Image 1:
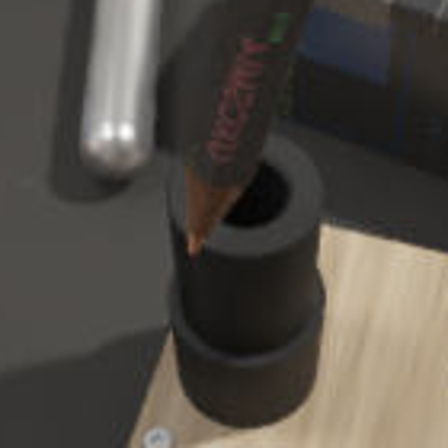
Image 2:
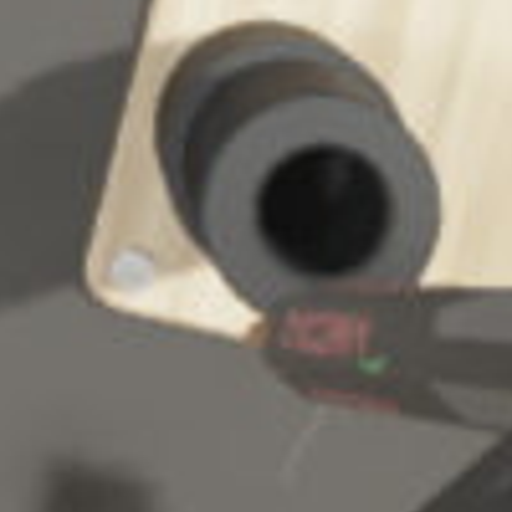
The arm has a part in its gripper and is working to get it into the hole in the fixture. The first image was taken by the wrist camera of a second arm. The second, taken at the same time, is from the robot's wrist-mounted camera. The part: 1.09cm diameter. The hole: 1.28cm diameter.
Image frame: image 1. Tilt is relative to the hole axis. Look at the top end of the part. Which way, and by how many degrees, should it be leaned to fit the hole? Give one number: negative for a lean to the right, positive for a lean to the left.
+15.0°
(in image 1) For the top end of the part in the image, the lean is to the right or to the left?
right
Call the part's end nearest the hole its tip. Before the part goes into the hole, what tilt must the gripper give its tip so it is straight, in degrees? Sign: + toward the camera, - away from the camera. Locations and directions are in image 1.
-9.7°
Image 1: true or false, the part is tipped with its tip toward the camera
true
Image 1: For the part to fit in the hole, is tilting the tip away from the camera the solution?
Yes
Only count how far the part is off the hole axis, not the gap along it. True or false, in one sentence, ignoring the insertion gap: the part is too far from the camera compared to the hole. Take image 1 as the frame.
False, it is not too far from the camera.
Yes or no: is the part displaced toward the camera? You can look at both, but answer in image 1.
Yes
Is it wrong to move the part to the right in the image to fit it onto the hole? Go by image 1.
No
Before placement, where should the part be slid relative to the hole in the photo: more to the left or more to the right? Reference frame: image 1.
It should be slid more to the right.
